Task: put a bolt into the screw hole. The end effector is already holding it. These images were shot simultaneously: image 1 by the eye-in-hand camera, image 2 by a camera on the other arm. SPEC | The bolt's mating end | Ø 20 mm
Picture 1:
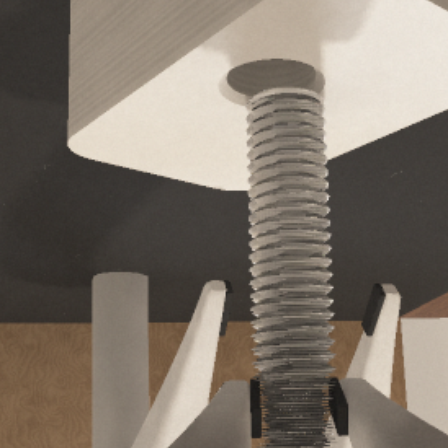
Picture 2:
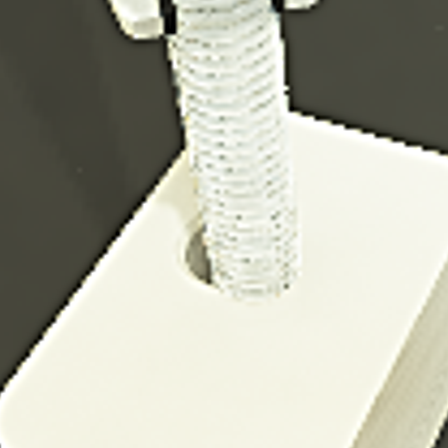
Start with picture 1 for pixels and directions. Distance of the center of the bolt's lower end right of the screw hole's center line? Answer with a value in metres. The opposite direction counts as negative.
0.0031
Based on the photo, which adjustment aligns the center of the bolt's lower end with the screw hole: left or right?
left
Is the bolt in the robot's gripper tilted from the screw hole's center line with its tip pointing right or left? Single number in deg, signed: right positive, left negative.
1
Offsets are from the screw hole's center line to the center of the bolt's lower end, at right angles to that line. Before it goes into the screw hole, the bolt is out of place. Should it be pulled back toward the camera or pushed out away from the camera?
Pulled back
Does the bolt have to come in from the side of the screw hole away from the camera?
Yes
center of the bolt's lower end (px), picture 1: (285, 102)
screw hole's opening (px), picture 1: (271, 85)
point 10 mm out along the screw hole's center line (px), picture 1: (273, 124)
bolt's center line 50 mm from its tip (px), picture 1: (291, 299)
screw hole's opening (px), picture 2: (231, 245)
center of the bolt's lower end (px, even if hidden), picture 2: (256, 269)
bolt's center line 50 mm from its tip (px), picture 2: (232, 92)
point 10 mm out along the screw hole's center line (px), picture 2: (227, 213)
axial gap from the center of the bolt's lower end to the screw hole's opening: 0.0003 m
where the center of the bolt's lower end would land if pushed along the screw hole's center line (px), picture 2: (256, 270)
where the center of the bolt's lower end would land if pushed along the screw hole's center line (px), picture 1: (285, 101)
